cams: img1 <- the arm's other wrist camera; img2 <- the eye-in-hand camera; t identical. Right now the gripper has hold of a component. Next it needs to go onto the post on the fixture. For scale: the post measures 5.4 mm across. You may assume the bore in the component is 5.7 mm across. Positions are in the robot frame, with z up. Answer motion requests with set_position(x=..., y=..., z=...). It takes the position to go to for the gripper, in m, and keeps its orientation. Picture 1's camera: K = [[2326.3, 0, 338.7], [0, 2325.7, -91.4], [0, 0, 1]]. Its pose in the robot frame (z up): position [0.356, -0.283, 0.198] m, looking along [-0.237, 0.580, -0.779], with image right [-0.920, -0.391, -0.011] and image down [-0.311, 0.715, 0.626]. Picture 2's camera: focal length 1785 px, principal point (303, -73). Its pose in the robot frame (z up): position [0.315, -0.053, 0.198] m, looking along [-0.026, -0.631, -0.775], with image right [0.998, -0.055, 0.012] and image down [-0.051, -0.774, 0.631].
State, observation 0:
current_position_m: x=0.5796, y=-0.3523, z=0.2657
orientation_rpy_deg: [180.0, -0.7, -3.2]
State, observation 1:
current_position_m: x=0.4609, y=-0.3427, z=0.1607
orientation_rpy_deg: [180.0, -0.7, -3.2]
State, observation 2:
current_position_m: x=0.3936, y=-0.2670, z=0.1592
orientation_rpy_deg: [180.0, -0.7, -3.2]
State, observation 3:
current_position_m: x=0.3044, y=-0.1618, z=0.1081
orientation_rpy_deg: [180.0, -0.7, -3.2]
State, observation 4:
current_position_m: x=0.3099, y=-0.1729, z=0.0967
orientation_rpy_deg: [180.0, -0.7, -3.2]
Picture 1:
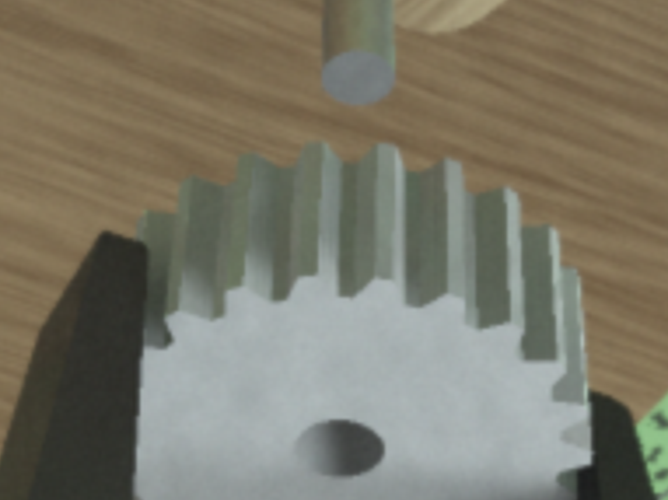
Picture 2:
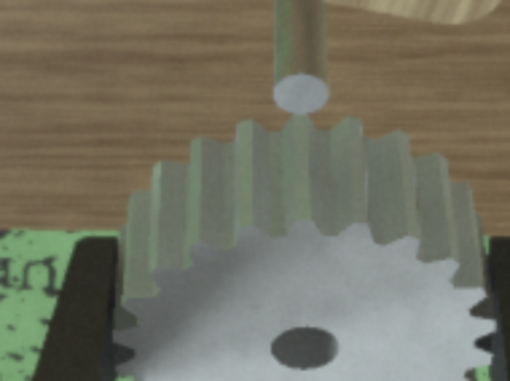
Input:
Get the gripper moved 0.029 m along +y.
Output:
set_position(x=0.3099, y=-0.1439, z=0.0967)

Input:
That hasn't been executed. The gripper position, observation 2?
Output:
x=0.3936, y=-0.2670, z=0.1592
